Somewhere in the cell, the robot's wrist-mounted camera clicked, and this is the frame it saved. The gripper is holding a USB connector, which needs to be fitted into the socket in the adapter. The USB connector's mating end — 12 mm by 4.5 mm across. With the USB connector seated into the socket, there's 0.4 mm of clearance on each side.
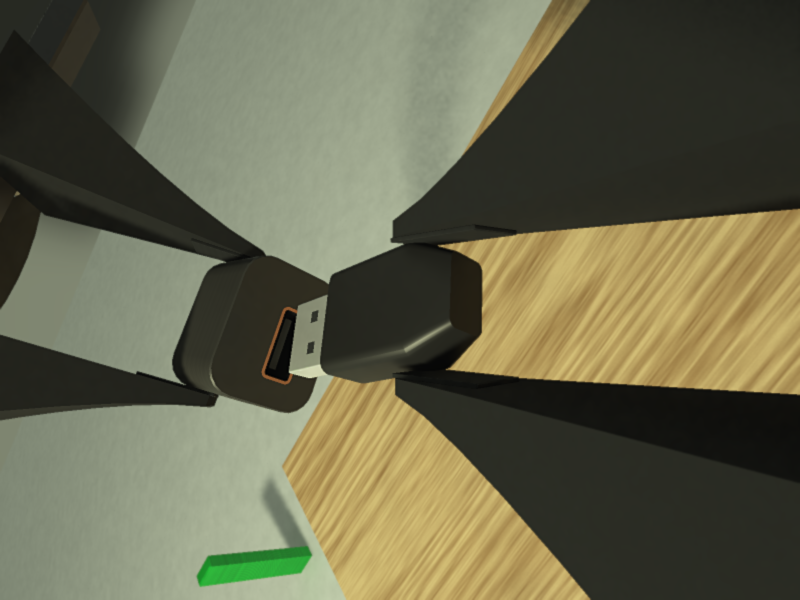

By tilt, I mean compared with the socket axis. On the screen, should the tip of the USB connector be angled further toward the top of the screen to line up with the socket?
Yes
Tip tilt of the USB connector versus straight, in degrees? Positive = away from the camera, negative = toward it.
-3°
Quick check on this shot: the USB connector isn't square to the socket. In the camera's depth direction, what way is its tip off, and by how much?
Toward the camera, 3°
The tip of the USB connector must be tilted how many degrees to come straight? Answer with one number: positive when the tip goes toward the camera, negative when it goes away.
-3°
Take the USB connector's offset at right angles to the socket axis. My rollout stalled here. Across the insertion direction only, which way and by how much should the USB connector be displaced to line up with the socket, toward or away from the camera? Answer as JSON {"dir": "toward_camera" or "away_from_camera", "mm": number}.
{"dir": "away_from_camera", "mm": 2.3}
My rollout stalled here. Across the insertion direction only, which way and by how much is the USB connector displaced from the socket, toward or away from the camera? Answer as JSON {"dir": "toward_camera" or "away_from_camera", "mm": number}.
{"dir": "toward_camera", "mm": 2.3}
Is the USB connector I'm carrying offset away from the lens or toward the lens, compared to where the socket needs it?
It's offset toward the lens.
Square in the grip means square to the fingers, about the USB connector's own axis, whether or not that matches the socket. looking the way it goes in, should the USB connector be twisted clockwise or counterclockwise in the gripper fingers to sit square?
counterclockwise
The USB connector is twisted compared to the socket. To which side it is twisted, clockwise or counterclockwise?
Counterclockwise
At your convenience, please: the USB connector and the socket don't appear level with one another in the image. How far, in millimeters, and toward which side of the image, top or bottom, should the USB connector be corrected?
Toward the bottom, 0.9 mm
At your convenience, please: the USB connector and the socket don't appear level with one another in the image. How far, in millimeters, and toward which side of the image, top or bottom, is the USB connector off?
Toward the top, 0.9 mm
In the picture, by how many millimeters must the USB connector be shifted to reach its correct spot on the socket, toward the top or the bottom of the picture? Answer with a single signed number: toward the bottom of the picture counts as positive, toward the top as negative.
+0.9 mm
